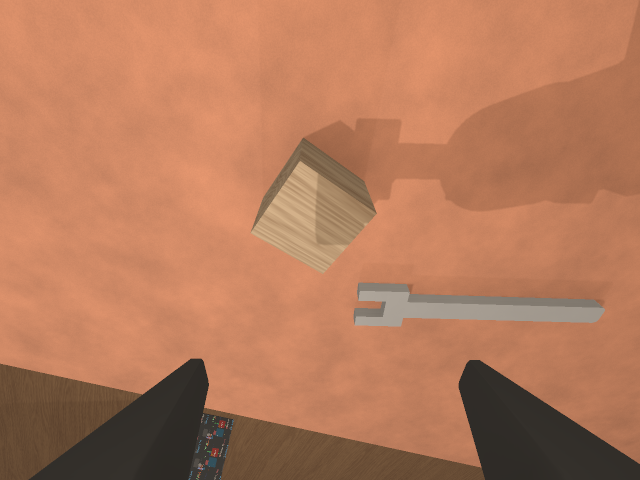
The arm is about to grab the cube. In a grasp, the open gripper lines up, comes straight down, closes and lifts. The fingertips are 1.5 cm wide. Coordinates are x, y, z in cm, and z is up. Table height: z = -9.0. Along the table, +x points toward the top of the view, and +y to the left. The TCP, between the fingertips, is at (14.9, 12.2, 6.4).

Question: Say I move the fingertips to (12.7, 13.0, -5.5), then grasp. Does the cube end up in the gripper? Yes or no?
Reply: No

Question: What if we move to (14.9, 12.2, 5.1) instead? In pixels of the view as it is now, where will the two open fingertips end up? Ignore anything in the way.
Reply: (215, 343) and (450, 345)

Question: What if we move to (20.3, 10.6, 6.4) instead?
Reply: (225, 250) and (559, 254)

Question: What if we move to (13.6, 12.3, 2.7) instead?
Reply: (231, 324) and (425, 326)

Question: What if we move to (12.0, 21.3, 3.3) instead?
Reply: (54, 356) and (248, 357)

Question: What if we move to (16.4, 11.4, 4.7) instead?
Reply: (230, 311) and (473, 313)

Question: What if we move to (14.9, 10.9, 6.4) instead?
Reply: (241, 370) and (496, 371)
